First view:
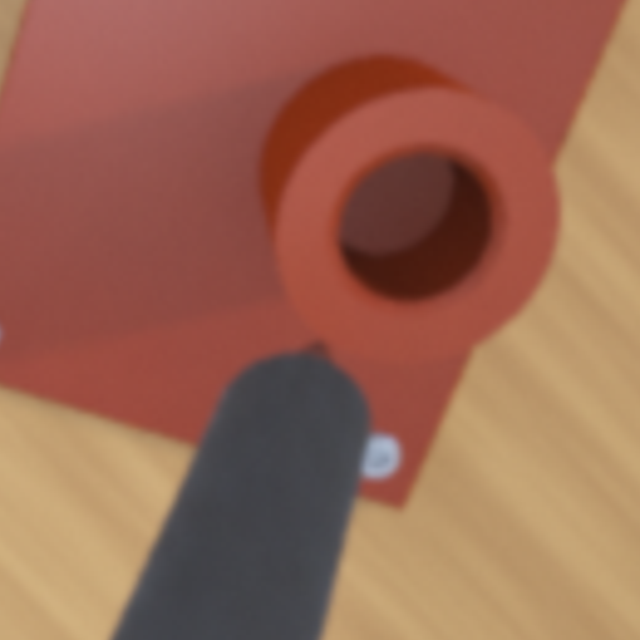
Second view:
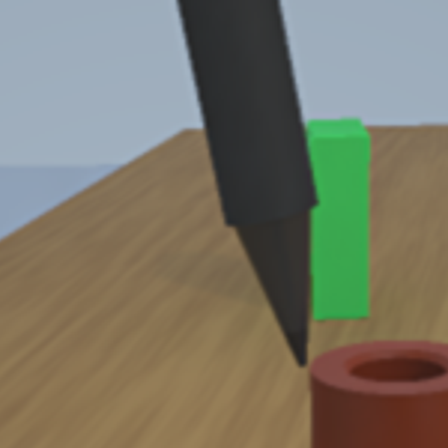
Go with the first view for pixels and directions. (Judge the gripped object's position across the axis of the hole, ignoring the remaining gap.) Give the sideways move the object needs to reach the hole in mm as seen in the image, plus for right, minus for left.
+6.8 mm
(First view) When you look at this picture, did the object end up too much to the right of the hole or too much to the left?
left
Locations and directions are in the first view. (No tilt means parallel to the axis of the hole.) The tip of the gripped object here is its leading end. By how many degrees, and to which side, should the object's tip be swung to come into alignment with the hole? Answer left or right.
9 degrees, left
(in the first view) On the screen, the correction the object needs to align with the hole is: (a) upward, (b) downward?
(a) upward
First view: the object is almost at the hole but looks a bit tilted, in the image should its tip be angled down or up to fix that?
its tip should be angled down.
